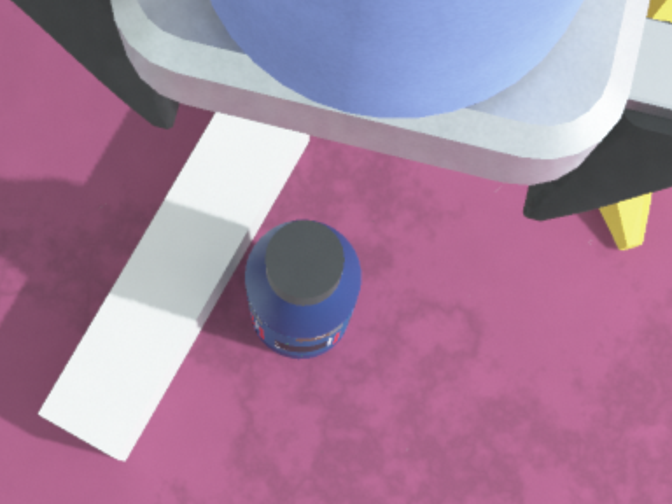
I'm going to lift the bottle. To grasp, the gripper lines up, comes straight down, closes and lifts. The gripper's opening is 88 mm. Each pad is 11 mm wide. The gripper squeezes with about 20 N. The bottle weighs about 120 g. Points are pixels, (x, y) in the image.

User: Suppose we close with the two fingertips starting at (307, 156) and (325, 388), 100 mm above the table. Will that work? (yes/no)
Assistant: yes
